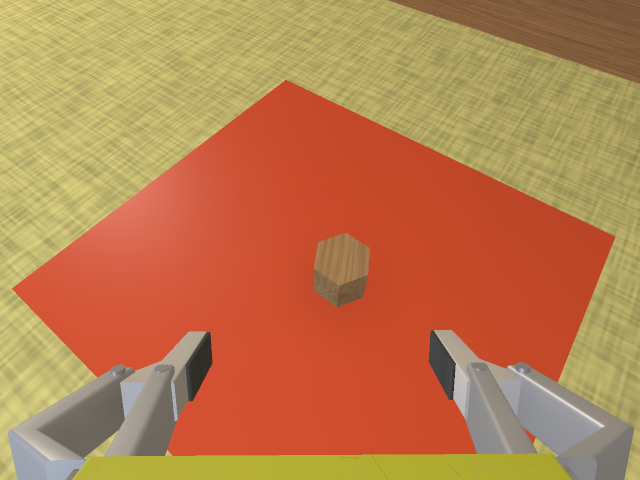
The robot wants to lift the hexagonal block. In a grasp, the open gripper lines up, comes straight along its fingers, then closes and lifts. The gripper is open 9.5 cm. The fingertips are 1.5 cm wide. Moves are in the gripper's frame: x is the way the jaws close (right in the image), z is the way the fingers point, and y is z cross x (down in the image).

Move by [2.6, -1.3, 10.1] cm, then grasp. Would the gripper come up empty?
No

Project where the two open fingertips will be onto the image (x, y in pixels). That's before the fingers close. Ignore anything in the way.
[289, 258] and [426, 257]

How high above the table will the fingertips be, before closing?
1.4 cm
